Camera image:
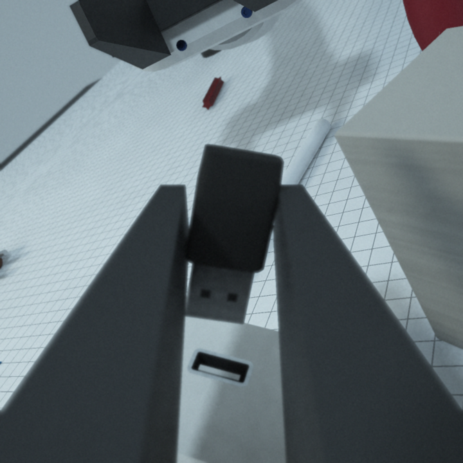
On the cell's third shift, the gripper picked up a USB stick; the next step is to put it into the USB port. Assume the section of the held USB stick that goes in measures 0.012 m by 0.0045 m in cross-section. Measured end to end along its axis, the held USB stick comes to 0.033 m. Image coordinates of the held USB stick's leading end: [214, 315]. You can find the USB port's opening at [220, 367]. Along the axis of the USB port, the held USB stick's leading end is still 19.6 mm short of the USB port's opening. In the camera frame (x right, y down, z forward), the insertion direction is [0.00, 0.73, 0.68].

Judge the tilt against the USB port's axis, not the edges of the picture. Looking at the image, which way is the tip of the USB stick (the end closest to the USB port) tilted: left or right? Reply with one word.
left
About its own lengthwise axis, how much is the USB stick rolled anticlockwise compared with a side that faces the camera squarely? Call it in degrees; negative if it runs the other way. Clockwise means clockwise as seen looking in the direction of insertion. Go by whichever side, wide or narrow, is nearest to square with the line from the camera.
+5
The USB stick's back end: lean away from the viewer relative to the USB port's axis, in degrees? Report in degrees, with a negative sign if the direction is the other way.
+22
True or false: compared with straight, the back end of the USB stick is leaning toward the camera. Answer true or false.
false
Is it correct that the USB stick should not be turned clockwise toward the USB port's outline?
No
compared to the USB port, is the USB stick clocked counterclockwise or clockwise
counterclockwise
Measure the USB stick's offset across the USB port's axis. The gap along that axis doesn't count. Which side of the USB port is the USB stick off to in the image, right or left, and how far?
Left, 1 mm
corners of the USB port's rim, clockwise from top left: [198, 351], [249, 365], [243, 383], [190, 369]
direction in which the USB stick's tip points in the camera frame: [-0.17, 0.92, 0.34]
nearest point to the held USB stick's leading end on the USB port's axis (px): [218, 312]
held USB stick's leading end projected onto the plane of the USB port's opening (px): [216, 369]
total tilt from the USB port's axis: 24 degrees
